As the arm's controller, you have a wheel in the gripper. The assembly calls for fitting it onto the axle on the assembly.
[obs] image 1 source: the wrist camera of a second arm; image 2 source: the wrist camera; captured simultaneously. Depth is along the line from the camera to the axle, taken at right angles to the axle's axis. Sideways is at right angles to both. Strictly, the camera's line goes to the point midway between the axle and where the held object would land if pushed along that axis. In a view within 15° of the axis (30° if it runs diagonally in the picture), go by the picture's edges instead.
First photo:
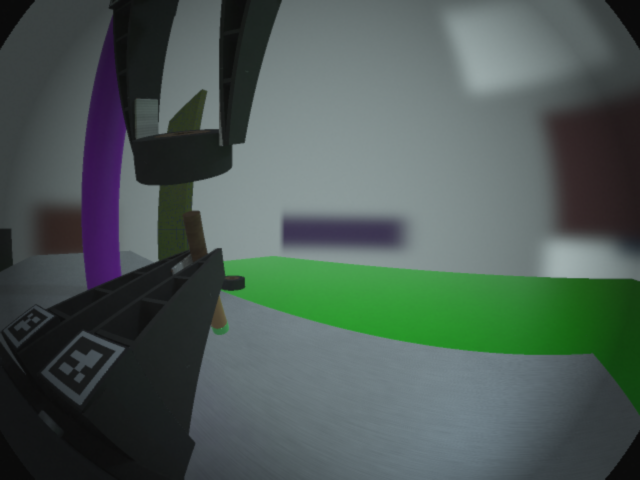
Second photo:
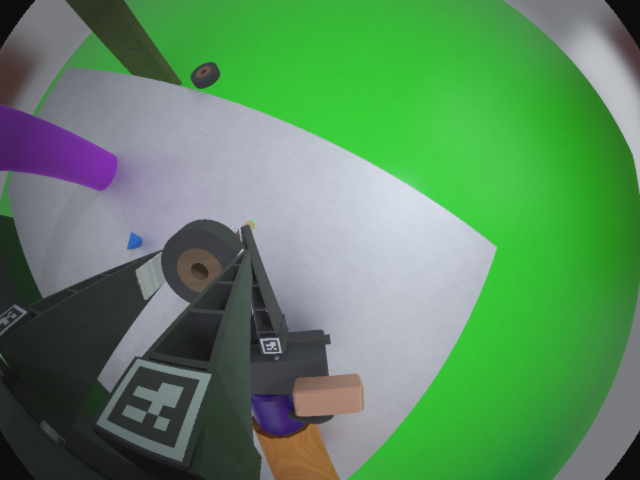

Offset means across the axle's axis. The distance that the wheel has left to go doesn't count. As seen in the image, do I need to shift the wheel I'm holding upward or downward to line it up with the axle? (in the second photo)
downward
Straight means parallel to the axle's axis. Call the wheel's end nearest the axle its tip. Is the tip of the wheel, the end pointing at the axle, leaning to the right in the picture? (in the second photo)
No
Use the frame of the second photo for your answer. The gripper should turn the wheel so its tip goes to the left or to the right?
So the tip goes to the right.
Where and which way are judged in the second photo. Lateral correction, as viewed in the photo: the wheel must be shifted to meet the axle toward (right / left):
Right
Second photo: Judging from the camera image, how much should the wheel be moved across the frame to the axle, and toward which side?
4 mm toward the right
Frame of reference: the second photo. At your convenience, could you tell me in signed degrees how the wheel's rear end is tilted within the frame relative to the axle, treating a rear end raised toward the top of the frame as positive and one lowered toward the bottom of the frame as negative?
-3°
